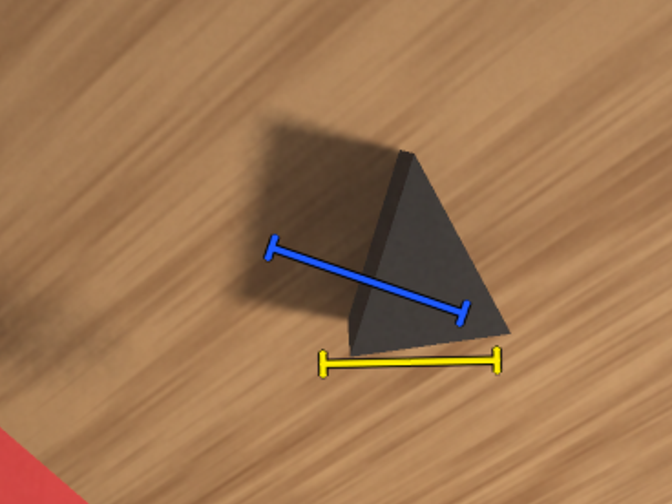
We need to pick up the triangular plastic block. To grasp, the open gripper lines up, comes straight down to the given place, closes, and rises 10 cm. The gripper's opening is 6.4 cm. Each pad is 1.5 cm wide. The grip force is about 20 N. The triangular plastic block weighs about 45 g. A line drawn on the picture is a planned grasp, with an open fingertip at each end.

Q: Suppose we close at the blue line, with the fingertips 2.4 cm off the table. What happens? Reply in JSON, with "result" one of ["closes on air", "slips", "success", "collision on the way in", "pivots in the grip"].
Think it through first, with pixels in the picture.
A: Open fingertips: [271, 247] and [463, 313]
Way in: a finger hits the triangular plastic block at [469, 331].
Answer: {"result": "collision on the way in"}
